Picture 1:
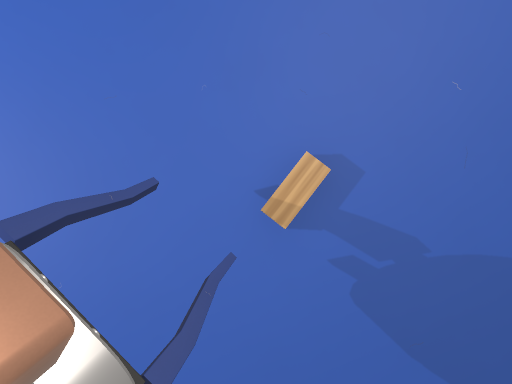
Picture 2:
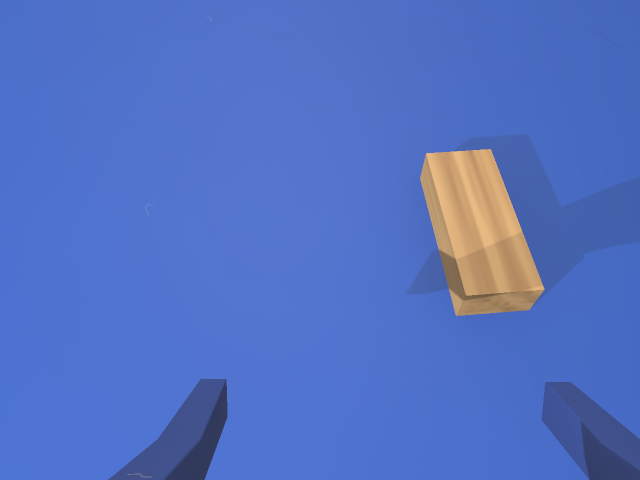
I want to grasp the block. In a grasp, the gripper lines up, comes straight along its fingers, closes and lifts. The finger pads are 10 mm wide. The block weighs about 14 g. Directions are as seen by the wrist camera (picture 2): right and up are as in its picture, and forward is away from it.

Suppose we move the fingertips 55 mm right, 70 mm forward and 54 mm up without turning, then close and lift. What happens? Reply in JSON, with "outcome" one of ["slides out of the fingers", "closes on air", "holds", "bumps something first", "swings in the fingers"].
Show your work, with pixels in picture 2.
Open fingertips: (411, 192) and (608, 193)
Their height above the table: 13 mm
Way in: clear.
The fingers overlap it by 7 mm from their tips.
Width at the pads: 26 mm
Once gripped, the pads press on it about 10° from head-on.
Weight: about 14 g
Center of mass: (474, 227)
The pads can hold that.
Answer: {"outcome": "holds"}
